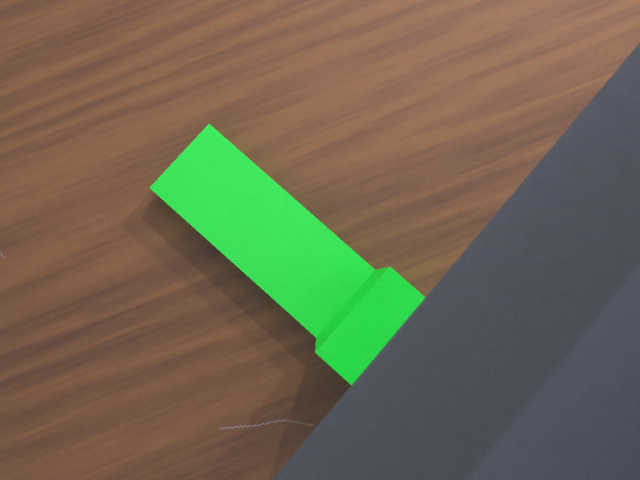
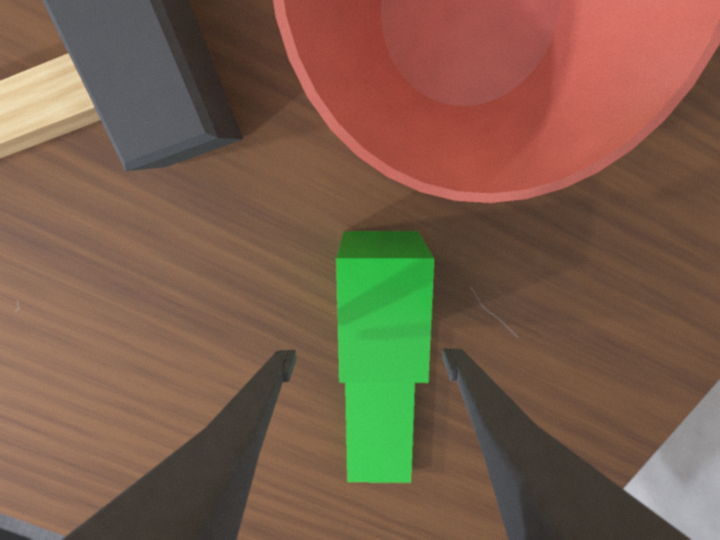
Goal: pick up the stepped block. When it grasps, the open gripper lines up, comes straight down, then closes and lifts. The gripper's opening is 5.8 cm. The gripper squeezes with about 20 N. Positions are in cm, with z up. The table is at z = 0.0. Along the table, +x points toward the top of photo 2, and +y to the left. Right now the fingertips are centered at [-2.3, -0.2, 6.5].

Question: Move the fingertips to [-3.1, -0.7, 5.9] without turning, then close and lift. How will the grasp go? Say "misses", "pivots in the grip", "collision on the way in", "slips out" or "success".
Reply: misses

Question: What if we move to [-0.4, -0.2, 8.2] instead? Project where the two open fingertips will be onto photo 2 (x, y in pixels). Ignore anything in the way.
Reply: [287, 329] and [456, 327]
